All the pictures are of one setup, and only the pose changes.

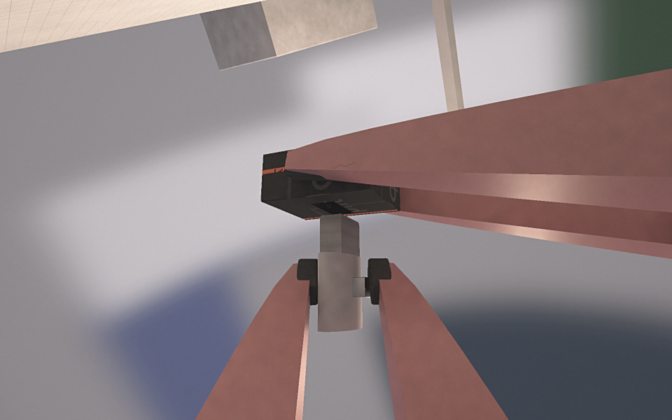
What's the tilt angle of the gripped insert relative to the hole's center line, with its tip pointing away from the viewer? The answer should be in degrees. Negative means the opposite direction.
-2
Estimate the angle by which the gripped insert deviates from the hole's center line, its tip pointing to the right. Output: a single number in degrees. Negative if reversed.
-1
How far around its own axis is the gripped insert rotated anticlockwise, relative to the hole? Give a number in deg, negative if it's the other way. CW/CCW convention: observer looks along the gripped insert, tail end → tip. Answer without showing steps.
-2
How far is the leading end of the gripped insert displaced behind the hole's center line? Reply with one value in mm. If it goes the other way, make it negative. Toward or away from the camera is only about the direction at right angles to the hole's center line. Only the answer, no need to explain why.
0.8
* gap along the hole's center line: 3.4 mm

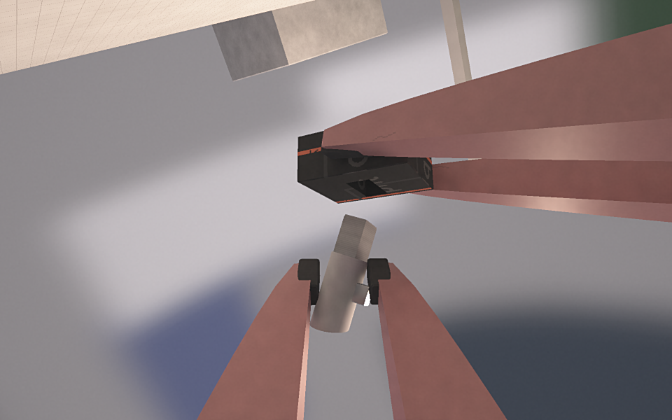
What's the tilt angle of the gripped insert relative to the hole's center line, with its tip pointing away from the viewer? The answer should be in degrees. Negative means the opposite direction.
-7
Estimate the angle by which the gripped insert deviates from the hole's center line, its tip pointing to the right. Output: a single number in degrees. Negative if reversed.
18
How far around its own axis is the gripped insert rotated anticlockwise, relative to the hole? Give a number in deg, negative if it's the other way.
-11
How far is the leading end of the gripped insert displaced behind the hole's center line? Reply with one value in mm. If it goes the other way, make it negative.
-0.9
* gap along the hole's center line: 11.9 mm

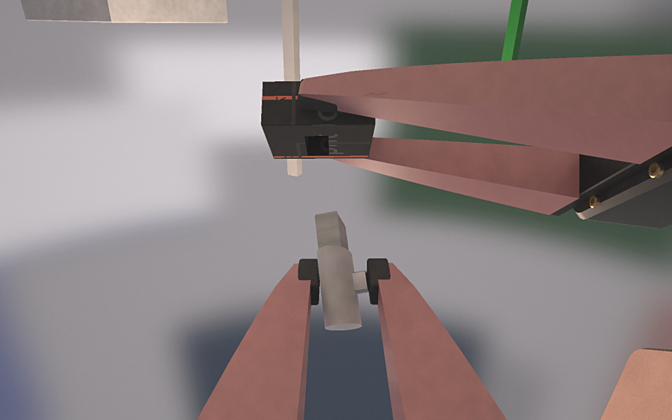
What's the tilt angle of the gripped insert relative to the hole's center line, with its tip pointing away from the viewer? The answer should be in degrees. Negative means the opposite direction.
6
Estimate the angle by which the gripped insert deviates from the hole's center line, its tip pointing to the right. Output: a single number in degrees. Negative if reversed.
-6
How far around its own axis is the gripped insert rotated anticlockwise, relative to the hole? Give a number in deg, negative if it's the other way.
11
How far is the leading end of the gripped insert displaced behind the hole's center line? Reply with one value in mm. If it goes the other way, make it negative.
-2.1
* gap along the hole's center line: 28.9 mm

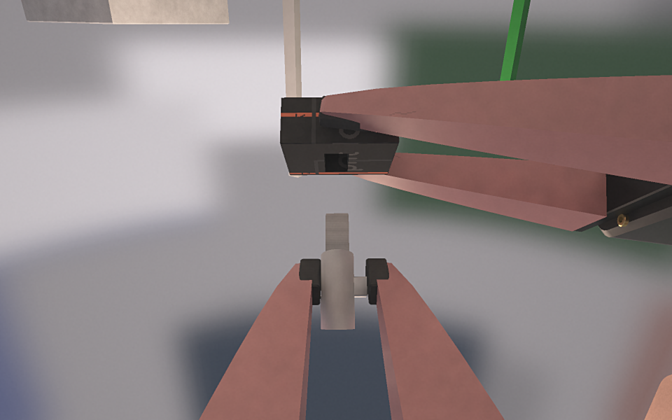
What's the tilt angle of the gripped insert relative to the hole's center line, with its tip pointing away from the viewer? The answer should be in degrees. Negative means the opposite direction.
0
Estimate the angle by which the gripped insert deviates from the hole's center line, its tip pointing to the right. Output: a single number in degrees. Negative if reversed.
0
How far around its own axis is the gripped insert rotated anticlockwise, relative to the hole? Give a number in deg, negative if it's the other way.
0
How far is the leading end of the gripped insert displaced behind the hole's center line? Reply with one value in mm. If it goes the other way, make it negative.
0.0
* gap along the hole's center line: 20.7 mm

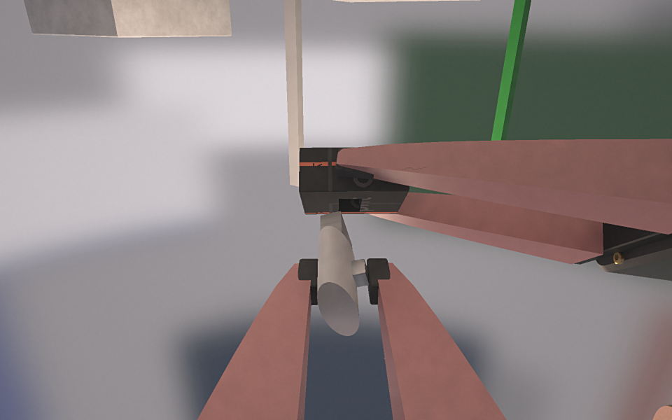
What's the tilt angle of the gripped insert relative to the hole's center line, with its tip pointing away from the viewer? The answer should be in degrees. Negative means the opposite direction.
35
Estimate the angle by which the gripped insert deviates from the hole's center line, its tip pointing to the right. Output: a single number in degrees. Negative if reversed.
-1
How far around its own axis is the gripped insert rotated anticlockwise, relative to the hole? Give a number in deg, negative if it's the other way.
15
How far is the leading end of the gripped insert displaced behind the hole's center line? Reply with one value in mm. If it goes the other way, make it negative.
-3.6
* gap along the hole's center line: 10.1 mm

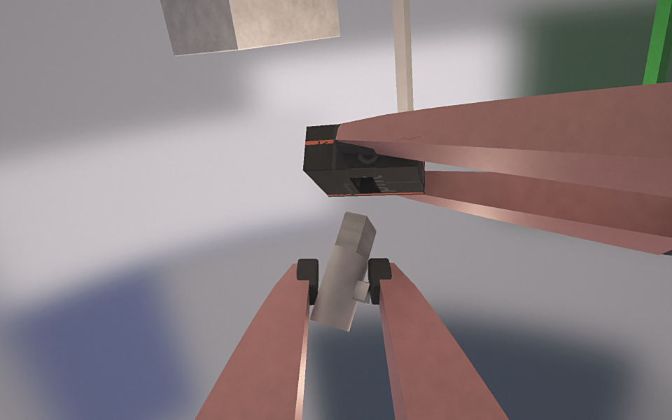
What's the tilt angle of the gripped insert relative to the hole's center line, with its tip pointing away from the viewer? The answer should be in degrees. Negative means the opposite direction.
1
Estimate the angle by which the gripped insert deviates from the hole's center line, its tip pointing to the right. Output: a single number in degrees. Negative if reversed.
14
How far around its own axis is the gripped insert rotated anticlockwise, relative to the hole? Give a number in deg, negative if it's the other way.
1
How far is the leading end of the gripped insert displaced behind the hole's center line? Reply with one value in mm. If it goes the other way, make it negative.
-3.7
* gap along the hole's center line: 14.2 mm
